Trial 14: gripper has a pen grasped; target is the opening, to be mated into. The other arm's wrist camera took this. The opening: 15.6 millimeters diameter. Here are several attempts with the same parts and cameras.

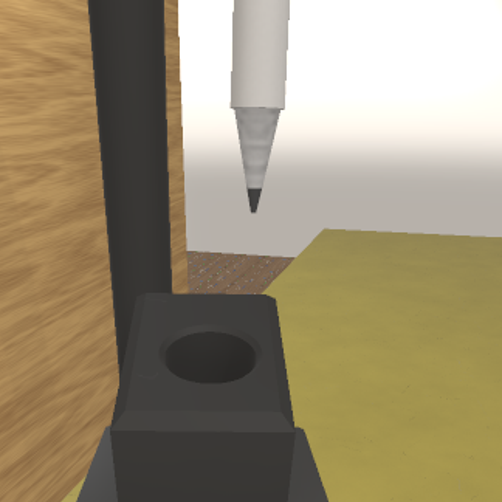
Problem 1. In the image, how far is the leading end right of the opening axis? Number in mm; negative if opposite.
6.4
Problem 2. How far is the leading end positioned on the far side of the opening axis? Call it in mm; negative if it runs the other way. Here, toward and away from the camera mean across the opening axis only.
13.7
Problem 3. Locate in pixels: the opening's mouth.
x=210, y=352
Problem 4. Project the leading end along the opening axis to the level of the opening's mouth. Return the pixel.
x=248, y=311
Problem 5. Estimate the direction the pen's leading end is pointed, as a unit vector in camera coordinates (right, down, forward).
[-0.02, 0.95, 0.32]

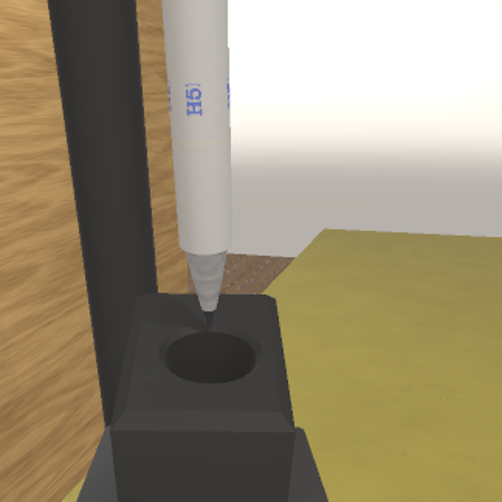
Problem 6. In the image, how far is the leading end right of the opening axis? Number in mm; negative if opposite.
-0.2
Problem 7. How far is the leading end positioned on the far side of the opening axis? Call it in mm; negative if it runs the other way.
7.5
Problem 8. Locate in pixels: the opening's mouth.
x=210, y=352
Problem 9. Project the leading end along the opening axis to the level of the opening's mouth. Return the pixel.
x=209, y=328
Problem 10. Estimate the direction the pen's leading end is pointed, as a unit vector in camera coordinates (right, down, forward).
[0.03, 0.81, 0.59]

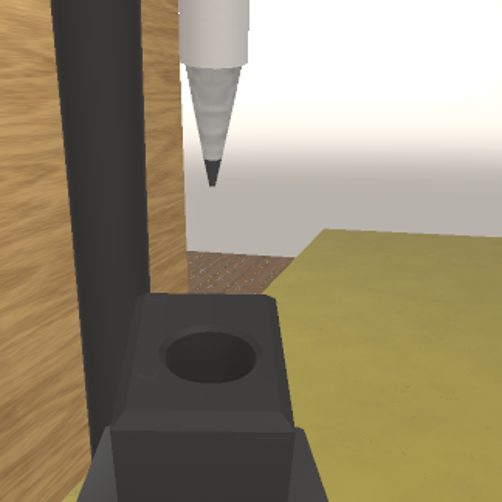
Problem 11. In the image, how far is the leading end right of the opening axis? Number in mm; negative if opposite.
0.0
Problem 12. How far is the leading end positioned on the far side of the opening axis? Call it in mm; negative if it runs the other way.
0.0
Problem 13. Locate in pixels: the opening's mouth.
x=210, y=352
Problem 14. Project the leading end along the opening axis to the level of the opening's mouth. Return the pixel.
x=210, y=352
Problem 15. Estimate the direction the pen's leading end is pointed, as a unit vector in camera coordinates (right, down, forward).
[-0.02, 0.81, 0.59]

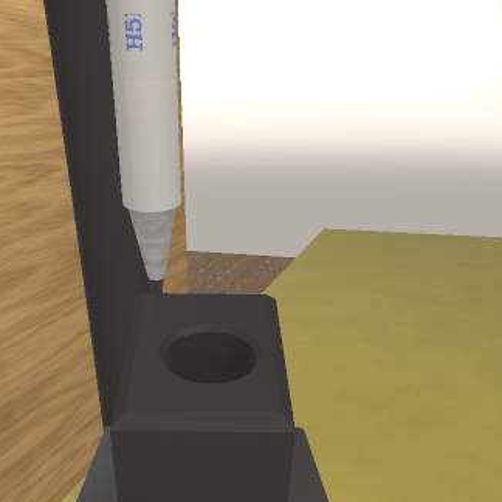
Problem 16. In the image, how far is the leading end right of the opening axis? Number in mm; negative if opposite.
-8.6
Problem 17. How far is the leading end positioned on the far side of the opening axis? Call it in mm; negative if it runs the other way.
3.1
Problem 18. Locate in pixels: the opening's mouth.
x=210, y=352
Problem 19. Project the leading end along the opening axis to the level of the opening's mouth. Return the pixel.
x=159, y=342
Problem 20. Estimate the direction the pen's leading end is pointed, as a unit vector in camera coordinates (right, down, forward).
[0.00, 0.84, 0.55]

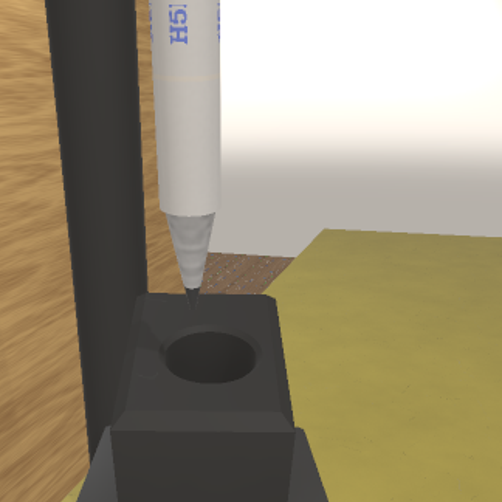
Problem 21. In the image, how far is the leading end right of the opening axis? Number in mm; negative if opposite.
-2.8
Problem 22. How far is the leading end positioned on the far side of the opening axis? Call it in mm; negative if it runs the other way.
-2.9
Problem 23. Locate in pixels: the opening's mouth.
x=210, y=352
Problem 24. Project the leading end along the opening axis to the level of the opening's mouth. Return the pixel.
x=193, y=362
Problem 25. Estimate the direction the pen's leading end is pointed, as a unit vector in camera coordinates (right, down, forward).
[0.00, 0.84, 0.54]

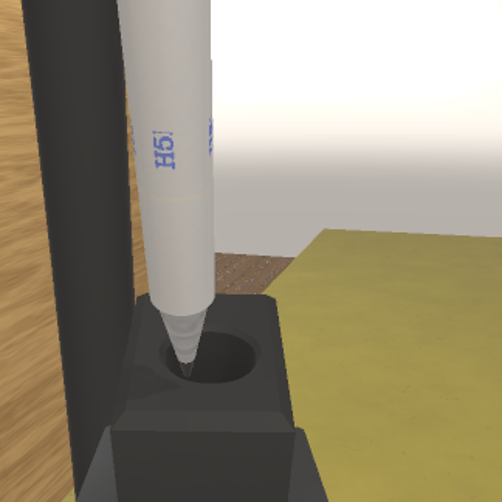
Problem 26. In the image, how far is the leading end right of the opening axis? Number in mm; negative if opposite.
-3.7
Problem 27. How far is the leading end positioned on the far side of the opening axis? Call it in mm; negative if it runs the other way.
-10.3
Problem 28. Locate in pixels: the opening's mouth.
x=210, y=352
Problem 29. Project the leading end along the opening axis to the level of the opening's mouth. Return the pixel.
x=187, y=390
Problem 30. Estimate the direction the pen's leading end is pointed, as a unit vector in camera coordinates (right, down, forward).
[0.00, 0.67, 0.74]

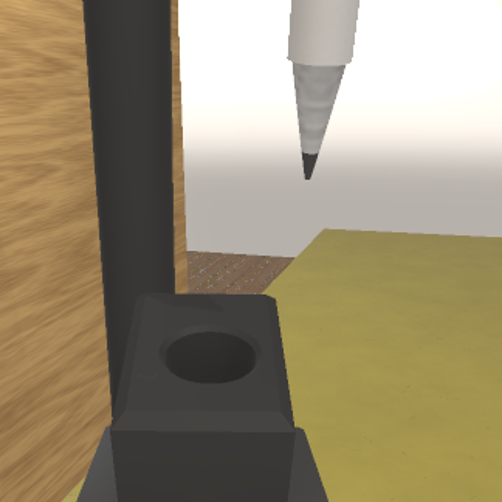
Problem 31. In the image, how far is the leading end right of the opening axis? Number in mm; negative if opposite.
13.7
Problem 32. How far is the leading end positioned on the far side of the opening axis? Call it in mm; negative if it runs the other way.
5.6
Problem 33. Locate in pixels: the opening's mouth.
x=210, y=352
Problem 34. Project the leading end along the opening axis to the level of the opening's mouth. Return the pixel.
x=291, y=338
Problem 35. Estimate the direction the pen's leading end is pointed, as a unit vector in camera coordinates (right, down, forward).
[-0.02, 0.81, 0.59]
